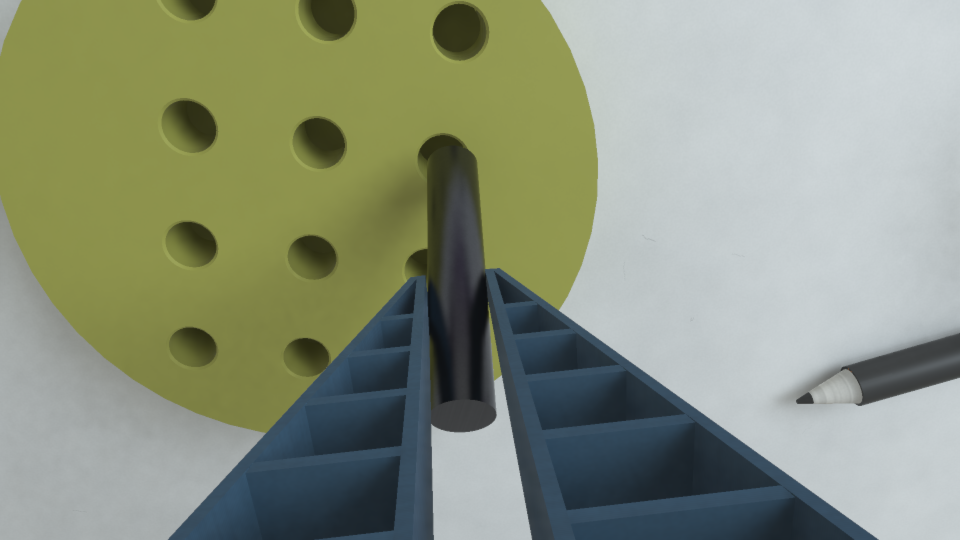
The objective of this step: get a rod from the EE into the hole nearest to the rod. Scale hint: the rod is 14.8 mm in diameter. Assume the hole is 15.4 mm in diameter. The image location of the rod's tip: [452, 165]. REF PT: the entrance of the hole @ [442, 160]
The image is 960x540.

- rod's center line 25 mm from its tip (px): [454, 227]
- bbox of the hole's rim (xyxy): [417, 135, 467, 184]
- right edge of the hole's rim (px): [467, 160]
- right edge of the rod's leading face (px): [477, 165]
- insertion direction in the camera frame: [-0.08, -0.40, 0.91]
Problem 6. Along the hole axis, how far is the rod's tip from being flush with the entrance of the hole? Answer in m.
Hard to tell when looking along the axis: roughly 0.0050 to 0.0270 m. A side view would settle it.
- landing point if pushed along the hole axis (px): [451, 157]
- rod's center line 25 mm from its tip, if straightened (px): [455, 190]
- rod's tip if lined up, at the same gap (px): [443, 168]
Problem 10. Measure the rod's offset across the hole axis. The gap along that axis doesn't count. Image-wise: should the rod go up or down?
Down
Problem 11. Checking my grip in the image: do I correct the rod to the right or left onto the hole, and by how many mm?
Left, 2.6 mm
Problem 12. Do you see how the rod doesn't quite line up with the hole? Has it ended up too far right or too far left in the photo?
It's ended up too far right.
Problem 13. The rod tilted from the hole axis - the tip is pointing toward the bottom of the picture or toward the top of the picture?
up
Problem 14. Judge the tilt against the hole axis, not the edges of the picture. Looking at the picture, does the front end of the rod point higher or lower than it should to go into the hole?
higher
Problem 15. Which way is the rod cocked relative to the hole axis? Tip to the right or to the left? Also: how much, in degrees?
1° right
